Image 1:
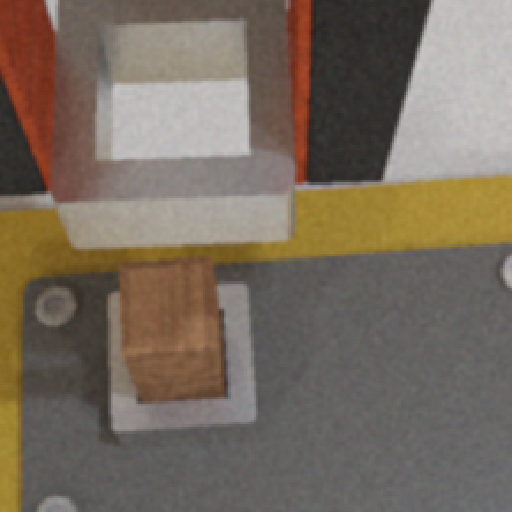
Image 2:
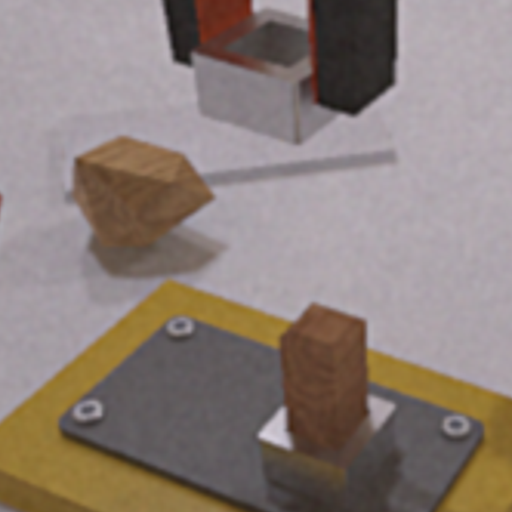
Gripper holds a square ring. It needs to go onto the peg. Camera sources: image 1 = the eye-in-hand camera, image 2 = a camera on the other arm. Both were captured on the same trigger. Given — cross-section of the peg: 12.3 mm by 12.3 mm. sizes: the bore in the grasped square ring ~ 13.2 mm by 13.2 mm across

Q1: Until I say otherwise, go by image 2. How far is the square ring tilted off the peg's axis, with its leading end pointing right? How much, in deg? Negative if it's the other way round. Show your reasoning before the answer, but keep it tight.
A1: Leading end at (283, 104)
10 mm back along its center line: (280, 52)
If it were straight, that would be at (280, 52)
The difference has a component of 0.0 px left
At about 6.09 px/mm, that's 0.0 / 6.09 = 0.0 mm
Its back end leans asin(0.0 / 10) = 0° that way
Final answer: 0

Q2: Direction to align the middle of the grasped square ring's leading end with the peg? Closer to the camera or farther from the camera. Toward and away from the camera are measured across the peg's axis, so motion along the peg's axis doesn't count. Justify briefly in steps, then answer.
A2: Image 2: leading end at (283, 104), peg at (322, 322)
Image 1: leading end at (181, 143), peg at (166, 301)
Let g be the gap along the axis, d the offset away from image 2's camera, and s the offset to the right in image 2
s ≈ -4.5 mm
In image 2 it looks 37.9 mm out along the axis: 0.77 g + 0.64 d + 0.01 s = 37.9
In image 1 it looks 14.1 mm out along the axis: 0.31 g - 0.88 d - 0.37 s = 14.1
Solving: g = 47.2 mm, d = 2.5 mm
Final answer: Closer

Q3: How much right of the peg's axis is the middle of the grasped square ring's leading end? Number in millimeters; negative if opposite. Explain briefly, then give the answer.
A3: Leading end at (283, 104), peg at (322, 322)
Gap along the axis ≈ 47.0 mm
Pushed straight on, it lands at (298, 316)
Its miss has a component of 23.6 px left
Scale that way ≈ 5.23 px/mm
Offset = 23.6 / 5.23 = 4.5 mm
Final answer: -4.5

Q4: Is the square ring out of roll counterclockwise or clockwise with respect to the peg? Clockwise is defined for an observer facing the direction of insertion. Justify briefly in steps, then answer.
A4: Across its leading end, its midline runs from (234, 89) to (334, 120)
Matched to the peg, that would run from (233, 90) to (336, 119)
So it's rolled about 2° clockwise
Final answer: Clockwise

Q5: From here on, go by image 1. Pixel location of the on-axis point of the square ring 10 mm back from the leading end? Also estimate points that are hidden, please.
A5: (173, 97)

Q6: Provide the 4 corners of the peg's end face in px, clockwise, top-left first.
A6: (129, 269), (201, 263), (205, 334), (131, 339)

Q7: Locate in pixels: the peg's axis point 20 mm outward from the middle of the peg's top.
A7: (152, 247)

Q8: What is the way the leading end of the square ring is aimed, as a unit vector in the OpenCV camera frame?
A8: [0.03, 0.44, 0.90]

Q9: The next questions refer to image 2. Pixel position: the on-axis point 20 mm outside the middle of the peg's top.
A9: (318, 239)

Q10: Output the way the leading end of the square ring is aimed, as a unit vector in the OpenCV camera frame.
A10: [-0.06, 0.82, 0.57]

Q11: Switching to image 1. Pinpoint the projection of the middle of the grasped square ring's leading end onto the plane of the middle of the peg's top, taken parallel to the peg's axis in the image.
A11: (206, 295)
